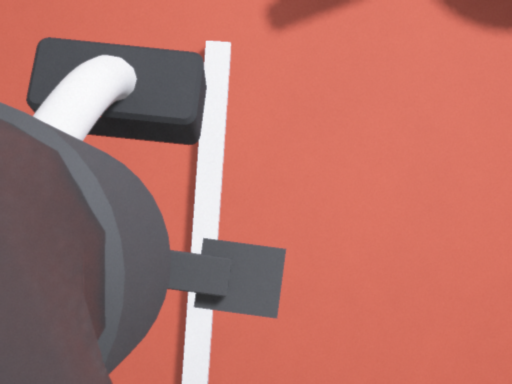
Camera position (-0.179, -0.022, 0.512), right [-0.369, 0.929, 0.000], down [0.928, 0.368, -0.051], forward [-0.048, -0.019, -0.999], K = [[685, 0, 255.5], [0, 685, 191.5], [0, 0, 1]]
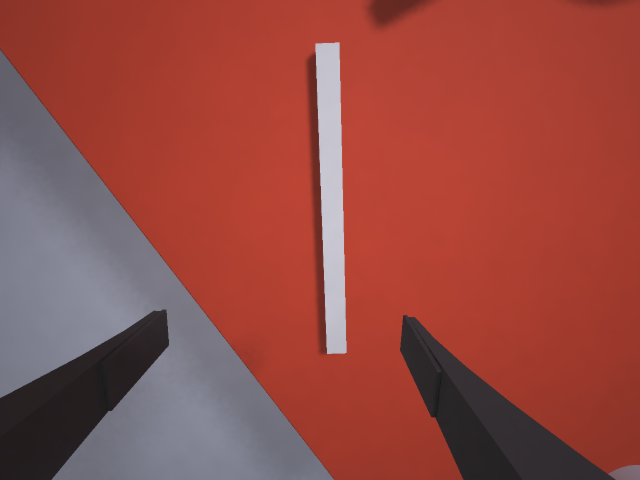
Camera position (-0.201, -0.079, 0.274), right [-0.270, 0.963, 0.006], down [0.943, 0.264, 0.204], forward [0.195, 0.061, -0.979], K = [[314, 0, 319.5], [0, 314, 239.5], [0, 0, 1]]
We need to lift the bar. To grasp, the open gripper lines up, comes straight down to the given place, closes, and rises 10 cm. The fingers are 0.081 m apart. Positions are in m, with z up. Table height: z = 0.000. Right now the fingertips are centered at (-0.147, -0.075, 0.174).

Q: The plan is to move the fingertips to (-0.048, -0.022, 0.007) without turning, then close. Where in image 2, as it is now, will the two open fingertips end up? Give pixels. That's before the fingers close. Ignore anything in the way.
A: (289, 350) and (375, 352)

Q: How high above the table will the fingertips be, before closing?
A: 0.007 m

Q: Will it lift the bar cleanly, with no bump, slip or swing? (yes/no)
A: yes

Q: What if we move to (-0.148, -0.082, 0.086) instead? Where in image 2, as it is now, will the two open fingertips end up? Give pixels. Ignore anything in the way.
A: (224, 254) and (355, 258)

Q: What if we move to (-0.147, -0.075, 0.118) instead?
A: (218, 276) and (373, 280)
